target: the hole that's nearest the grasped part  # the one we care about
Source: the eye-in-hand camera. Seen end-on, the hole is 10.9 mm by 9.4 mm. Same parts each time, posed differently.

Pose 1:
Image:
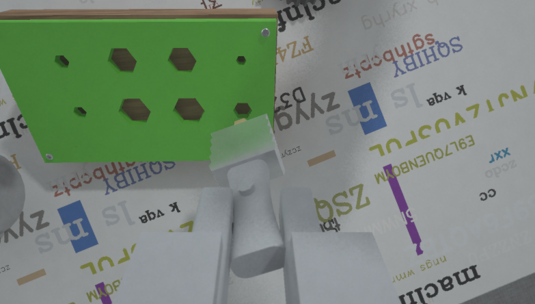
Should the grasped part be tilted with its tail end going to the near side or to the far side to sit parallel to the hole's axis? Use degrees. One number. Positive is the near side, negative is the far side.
-1
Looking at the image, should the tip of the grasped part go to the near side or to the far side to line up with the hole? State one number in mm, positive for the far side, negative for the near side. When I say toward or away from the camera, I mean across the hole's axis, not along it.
2.8
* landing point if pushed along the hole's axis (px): [242, 106]
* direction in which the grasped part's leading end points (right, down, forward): [-0.10, -0.55, 0.83]

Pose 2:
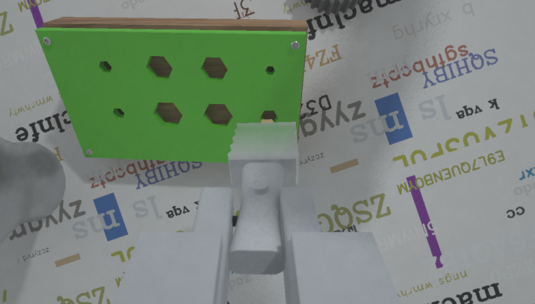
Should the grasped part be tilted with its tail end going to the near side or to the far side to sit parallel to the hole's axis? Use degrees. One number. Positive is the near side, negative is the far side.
-2
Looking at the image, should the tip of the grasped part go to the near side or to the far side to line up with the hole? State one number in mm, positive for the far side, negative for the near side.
9.5
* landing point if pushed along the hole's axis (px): [269, 103]
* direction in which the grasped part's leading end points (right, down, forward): [0.07, -0.55, 0.83]

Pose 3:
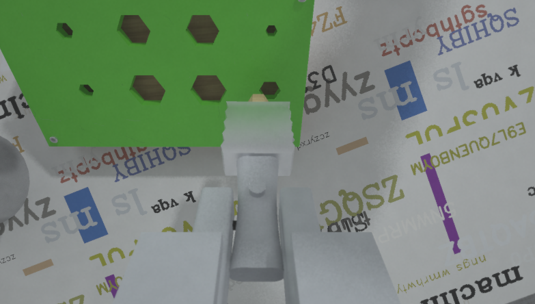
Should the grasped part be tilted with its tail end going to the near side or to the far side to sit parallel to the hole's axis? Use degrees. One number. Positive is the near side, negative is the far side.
10
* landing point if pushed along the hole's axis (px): [258, 91]
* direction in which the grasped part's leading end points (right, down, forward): [0.01, -0.74, 0.68]

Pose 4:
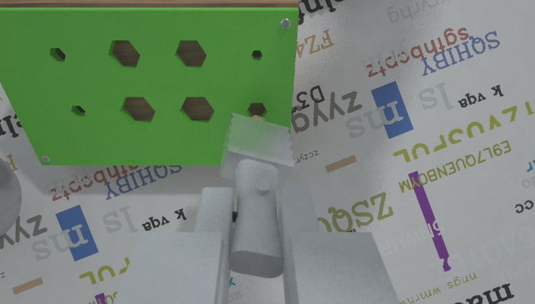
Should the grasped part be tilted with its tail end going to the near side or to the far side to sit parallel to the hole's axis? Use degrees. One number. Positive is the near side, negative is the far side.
0
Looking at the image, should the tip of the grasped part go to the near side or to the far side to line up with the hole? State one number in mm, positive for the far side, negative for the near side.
-2.6
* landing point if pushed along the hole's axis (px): [256, 116]
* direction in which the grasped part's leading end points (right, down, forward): [0.00, -0.58, 0.82]

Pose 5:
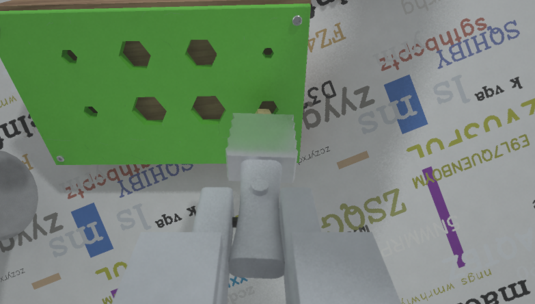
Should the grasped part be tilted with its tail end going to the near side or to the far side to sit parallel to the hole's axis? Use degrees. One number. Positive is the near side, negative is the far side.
2
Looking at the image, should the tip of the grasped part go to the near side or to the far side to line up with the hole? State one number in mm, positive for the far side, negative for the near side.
0.2
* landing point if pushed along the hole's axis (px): [263, 109]
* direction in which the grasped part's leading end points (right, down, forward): [0.04, -0.63, 0.78]
